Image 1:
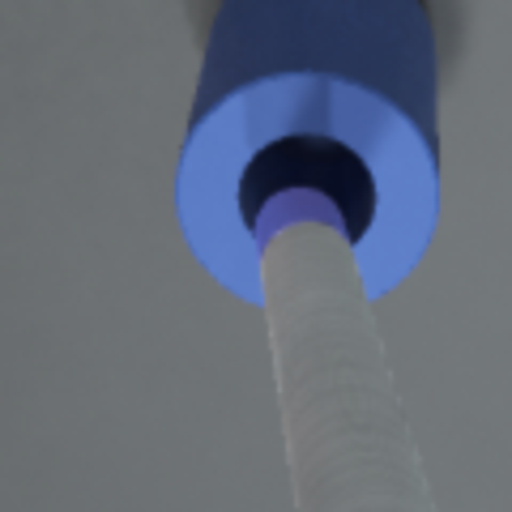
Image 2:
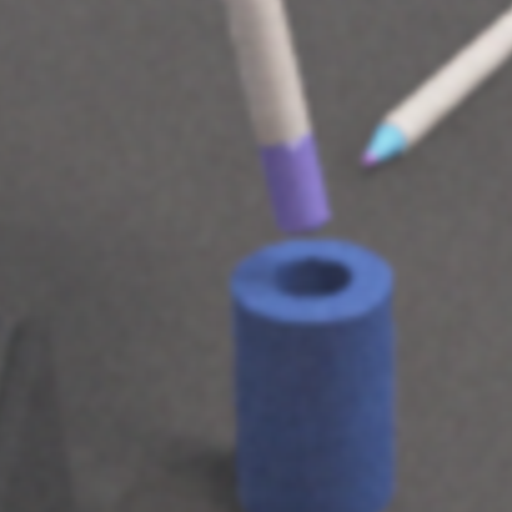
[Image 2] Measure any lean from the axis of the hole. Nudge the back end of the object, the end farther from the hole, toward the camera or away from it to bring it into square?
Toward the camera
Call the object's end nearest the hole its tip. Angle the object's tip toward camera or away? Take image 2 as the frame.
away
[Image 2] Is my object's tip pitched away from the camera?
No.
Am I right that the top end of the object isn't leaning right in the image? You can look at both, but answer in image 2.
Yes
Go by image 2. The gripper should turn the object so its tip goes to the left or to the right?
So the tip goes to the left.
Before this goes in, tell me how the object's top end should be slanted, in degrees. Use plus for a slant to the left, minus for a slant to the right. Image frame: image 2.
-11°
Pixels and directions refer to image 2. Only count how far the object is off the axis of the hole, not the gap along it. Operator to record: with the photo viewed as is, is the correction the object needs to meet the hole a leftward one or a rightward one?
Rightward
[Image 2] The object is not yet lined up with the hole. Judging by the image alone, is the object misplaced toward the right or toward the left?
Toward the left
